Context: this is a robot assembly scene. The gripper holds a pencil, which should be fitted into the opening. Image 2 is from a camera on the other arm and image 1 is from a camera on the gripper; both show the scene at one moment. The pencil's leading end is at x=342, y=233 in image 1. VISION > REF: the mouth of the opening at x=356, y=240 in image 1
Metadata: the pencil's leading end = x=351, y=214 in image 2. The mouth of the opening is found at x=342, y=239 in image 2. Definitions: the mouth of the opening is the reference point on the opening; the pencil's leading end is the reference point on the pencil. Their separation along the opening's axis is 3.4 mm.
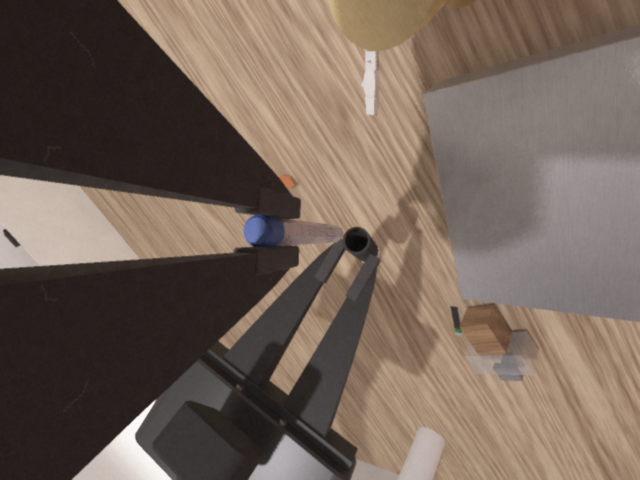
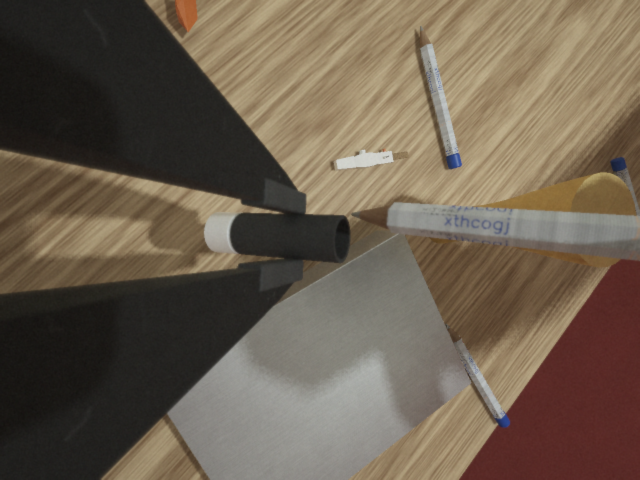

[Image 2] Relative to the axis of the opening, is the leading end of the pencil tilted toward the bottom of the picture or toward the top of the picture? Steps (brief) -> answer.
Leading end at x=351, y=214
50 mm back along its center line: x=508, y=227
If it were straight, that would be at x=509, y=217
The difference has a component of 10.6 px toward the bottom of the picture
At about 3.46 px/mm, that's 10.6 / 3.46 = 3.1 mm
Its rear end leans asin(3.1 / 50) = 4° that way, so its leading end points toward the top of the picture
Answer: Up
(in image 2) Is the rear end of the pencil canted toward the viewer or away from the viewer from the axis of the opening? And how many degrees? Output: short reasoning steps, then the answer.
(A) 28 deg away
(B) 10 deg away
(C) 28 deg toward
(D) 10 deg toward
If it were straight, the pencil would be seen about 71° from end-on
It's seen about 61° from end-on
Its rear end leans 71 - 61 = 10° toward the viewer, so its leading end points away from the viewer
Answer: D
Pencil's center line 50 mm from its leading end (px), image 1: x=317, y=233
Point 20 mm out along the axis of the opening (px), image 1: x=350, y=234
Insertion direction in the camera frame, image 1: [0.28, 0.18, 0.94]
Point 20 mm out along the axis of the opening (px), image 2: x=396, y=242
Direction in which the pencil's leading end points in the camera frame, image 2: [-0.82, -0.12, 0.57]
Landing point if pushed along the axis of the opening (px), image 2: x=343, y=214
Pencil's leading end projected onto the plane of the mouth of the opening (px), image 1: x=343, y=234
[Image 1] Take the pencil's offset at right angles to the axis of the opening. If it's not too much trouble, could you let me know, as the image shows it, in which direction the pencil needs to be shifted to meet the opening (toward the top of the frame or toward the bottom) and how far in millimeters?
Toward the bottom of the frame, 4.0 mm
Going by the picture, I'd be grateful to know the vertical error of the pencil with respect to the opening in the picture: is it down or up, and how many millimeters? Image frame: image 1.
Up, 4.0 mm
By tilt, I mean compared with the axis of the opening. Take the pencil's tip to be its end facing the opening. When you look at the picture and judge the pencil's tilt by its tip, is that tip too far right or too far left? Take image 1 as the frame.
The tip is too far right.
